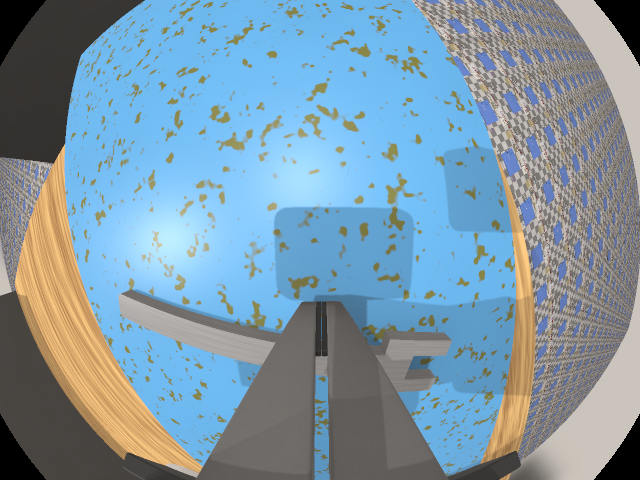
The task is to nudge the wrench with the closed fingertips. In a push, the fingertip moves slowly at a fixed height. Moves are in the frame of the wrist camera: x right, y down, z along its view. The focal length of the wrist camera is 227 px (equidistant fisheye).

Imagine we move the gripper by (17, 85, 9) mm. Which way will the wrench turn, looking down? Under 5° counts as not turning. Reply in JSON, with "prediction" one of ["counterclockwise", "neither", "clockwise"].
{"prediction": "clockwise"}

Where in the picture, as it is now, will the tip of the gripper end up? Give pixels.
(349, 423)

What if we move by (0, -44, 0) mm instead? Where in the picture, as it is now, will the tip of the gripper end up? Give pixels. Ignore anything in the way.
(321, 204)
